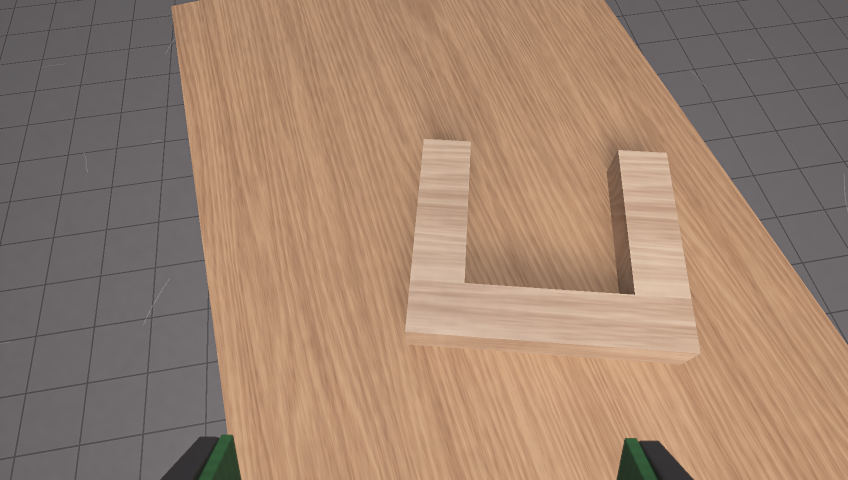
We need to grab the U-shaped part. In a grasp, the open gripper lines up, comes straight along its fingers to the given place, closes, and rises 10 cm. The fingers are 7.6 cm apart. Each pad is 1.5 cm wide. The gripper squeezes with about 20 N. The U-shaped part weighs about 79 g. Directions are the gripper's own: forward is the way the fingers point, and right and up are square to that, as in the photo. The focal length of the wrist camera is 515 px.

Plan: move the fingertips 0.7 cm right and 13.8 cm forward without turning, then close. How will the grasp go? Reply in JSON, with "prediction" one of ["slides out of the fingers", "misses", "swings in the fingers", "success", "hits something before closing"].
{"prediction": "misses"}

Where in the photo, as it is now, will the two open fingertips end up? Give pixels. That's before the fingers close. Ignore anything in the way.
(359, 218) and (529, 219)

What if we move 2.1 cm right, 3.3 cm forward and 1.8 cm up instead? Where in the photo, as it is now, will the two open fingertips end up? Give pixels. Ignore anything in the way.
(360, 302) and (671, 304)

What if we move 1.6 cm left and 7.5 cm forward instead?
(268, 285) and (495, 287)

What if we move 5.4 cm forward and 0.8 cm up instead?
(297, 296) and (557, 297)
